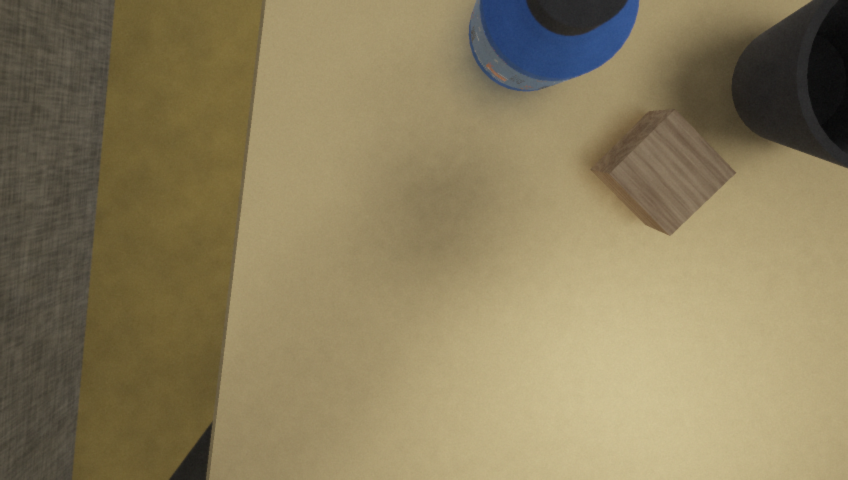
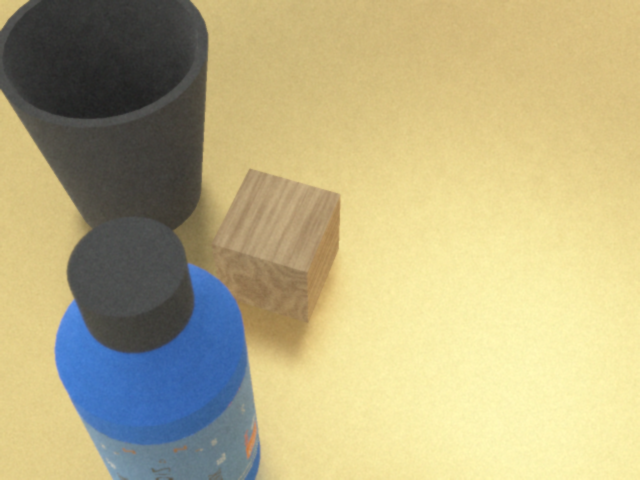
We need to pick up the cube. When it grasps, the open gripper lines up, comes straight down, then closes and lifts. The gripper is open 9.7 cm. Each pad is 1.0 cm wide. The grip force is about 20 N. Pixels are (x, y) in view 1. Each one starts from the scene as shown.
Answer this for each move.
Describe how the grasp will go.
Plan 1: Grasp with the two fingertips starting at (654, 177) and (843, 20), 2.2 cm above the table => A finger hits the cup on the way in.
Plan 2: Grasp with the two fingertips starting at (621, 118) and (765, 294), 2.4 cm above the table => It's held firmly, and lifts cleanly.
